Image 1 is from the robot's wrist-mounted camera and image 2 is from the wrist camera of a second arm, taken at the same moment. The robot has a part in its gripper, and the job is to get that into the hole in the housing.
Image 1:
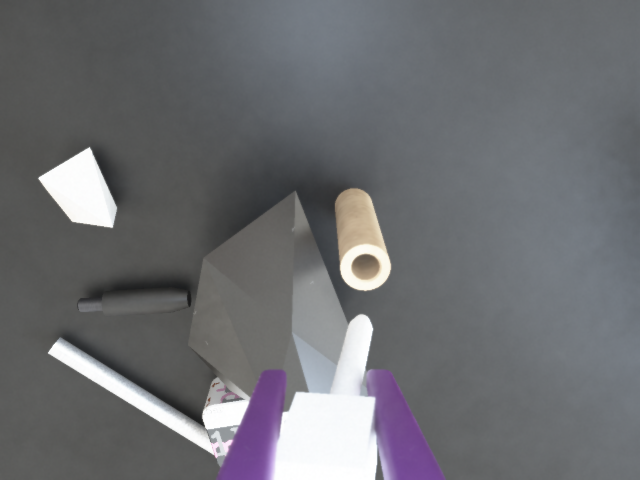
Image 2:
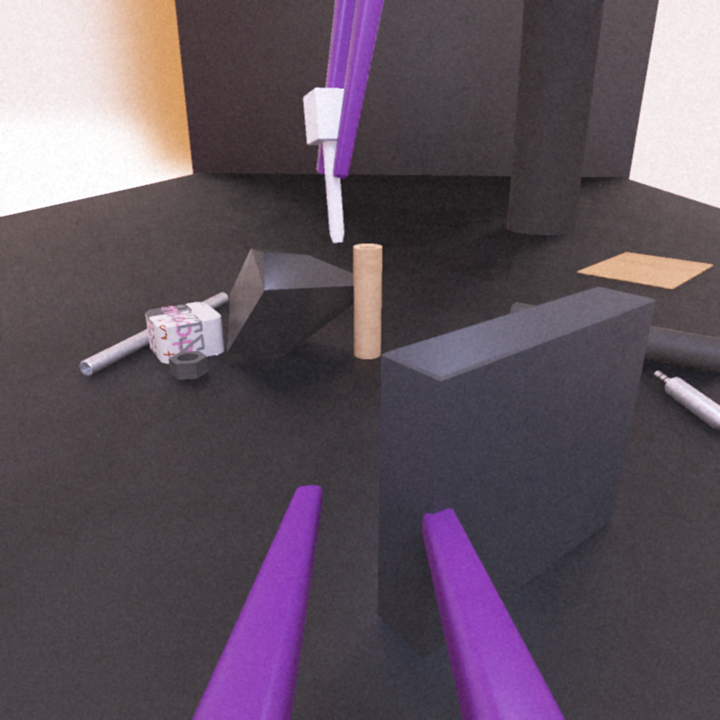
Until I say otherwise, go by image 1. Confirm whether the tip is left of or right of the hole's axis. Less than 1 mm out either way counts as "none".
Left

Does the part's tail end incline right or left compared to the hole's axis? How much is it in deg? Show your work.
Tip at x=362, y=321
50 mm back along its center line: x=334, y=436
If it were straight, that would be at x=379, y=438
The difference has a component of 43.9 px left
At about 4.78 px/mm, that's 43.9 / 4.78 = 9.2 mm
Its tail end leans asin(9.2 / 50) = 11° that way, so its tip points right
=> Left, 11°

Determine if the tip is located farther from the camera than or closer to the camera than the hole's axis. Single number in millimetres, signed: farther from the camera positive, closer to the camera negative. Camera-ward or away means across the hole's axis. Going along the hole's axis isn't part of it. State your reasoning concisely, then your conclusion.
Image 1: tip at x=362, y=321, hole at x=365, y=267
Image 2: tip at x=337, y=242, hole at x=367, y=246
Let g be the gap along the axis, d the offset away from image 1's camera, and s the offset to the right in image 1
s ≈ -3.5 mm
In image 1 it looks 15.0 mm out along the axis: 0.41 g + 0.91 d + 0.02 s = 15.0
In image 2 it looks 2.2 mm out along the axis: 0.98 g - 0.1 d - 0.17 s = 2.2
Solving: g = 3.2 mm, d = 15.1 mm
=> 15.1

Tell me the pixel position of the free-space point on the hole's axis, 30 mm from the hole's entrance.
x=375, y=318

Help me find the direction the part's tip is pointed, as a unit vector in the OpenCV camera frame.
[0.19, -0.37, 0.91]

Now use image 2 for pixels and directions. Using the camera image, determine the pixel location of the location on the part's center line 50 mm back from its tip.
x=329, y=133

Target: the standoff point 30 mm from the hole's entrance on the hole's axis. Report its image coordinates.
x=368, y=184

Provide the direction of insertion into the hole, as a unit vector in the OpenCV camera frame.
[0.00, 0.93, 0.38]

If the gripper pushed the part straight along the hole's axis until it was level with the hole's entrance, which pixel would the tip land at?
x=337, y=248

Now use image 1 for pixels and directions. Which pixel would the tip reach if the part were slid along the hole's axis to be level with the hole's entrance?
x=361, y=316
